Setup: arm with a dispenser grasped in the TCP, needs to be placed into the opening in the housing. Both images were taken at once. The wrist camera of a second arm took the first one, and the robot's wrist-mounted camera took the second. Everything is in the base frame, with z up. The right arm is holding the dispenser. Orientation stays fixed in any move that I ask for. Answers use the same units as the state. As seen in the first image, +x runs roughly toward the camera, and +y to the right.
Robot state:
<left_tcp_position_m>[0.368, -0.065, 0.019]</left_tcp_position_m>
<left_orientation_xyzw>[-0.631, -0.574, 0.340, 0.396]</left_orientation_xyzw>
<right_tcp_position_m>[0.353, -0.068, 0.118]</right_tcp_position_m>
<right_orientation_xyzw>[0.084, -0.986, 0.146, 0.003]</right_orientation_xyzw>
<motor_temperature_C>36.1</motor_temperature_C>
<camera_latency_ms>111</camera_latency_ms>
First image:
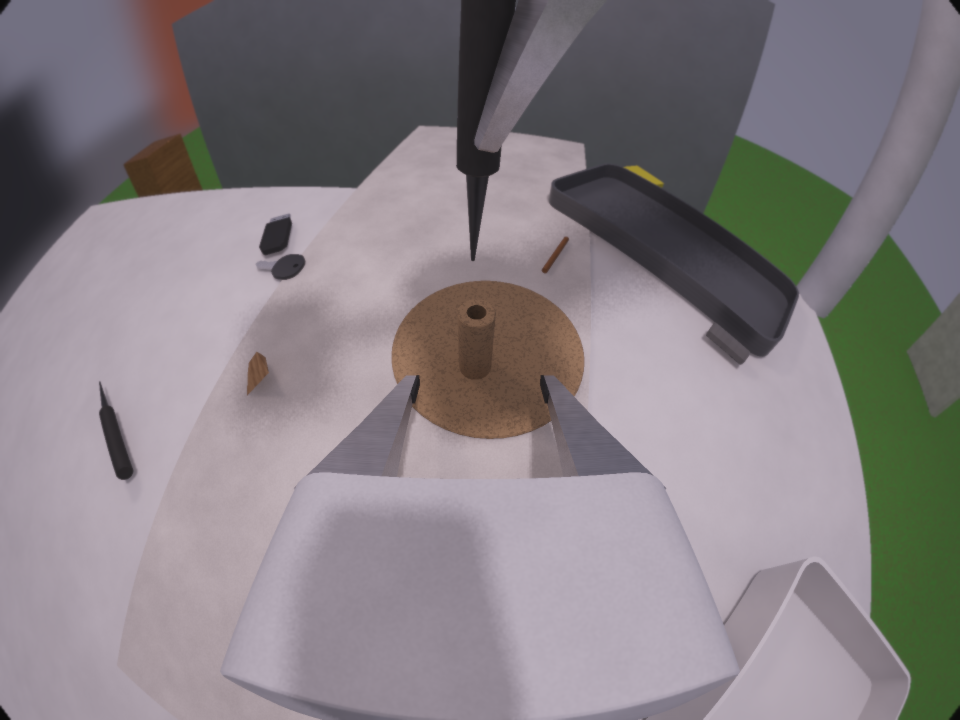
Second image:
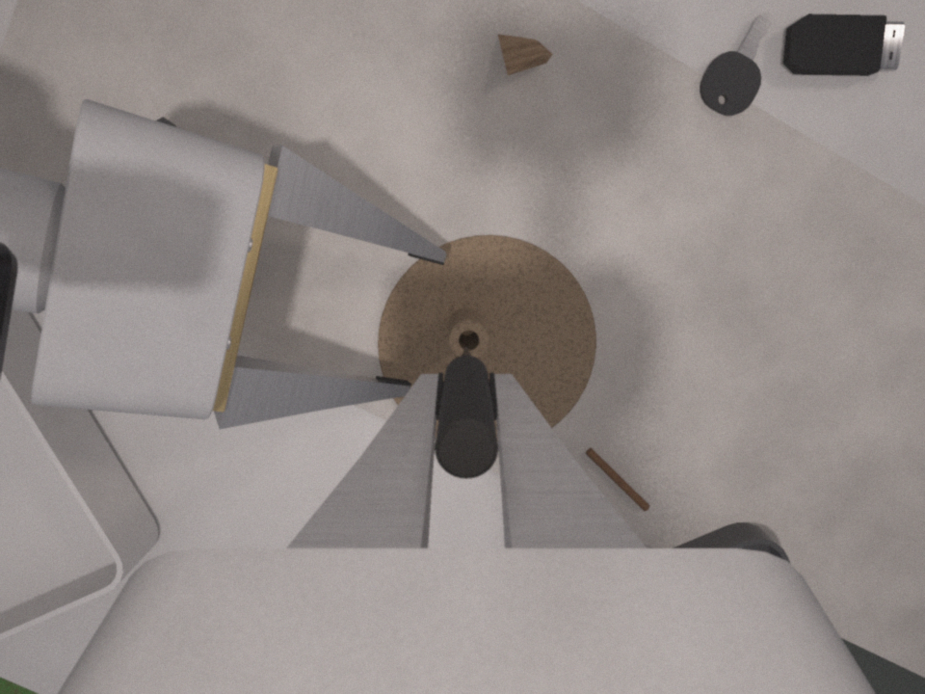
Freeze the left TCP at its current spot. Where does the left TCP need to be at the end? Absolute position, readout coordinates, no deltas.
[0.368, -0.065, 0.019]
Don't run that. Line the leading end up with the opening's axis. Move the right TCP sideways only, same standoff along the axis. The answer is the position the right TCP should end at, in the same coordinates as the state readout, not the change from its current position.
[0.351, -0.066, 0.118]
